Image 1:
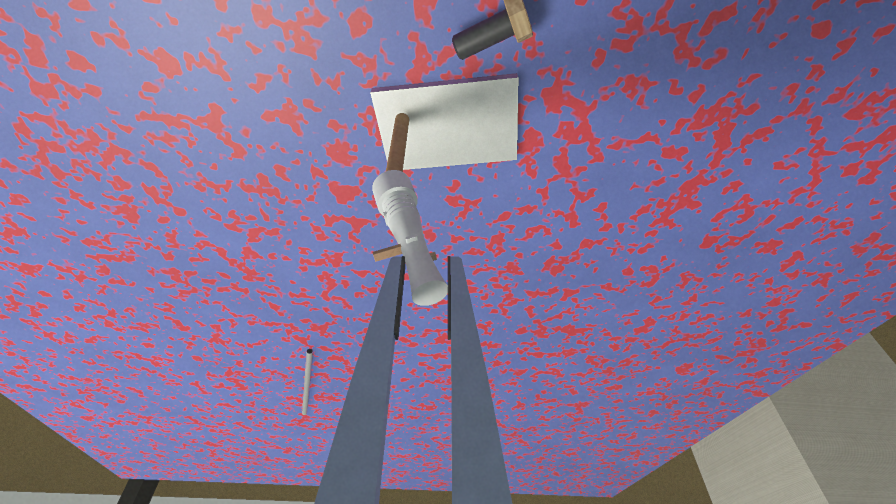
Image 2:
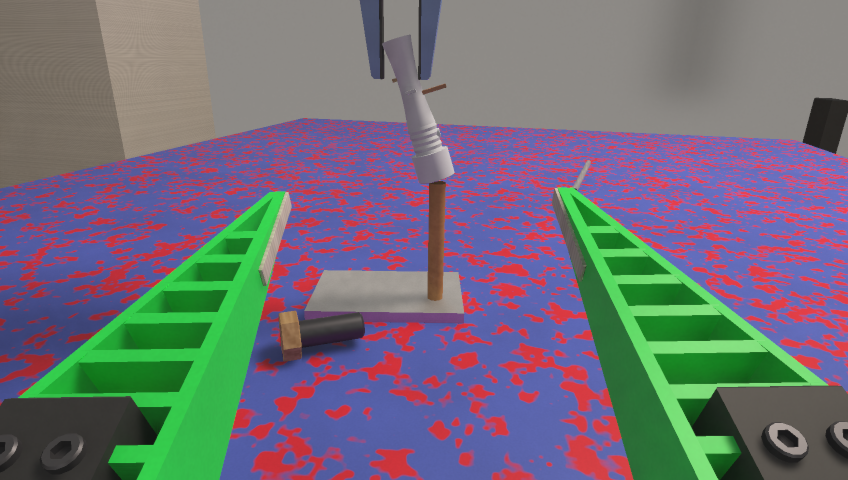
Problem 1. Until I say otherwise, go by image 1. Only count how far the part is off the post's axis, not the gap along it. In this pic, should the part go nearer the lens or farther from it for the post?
Farther

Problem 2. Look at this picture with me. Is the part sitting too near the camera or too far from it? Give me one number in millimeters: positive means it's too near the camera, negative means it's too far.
+1.8 mm

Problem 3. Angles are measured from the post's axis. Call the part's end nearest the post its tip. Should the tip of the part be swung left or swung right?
It should be swung right.
